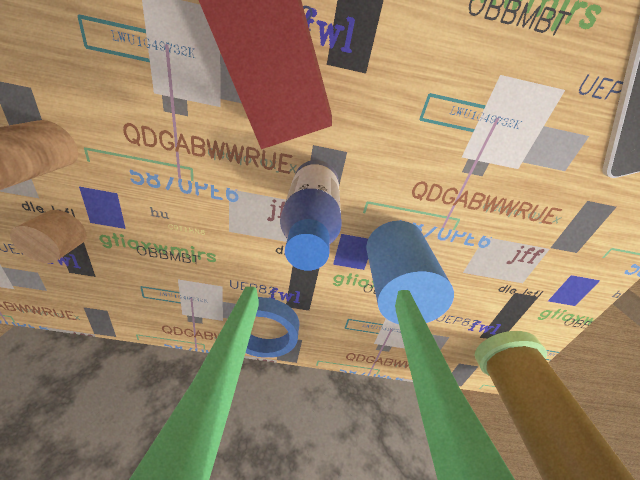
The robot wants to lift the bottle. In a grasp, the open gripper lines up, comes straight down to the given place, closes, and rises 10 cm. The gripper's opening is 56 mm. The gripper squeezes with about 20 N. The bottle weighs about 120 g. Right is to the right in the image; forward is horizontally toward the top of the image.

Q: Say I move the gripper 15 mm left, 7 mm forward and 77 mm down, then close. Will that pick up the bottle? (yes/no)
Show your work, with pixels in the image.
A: Open fingertips: (259, 201) and (348, 202)
Their height above the table: 107 mm
Way in: clear.
Between the pads: nothing. They close 7 mm to the side of it.
Answer: no

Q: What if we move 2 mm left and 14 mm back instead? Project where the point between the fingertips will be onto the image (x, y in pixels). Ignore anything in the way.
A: (322, 320)

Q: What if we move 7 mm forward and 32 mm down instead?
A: (327, 239)
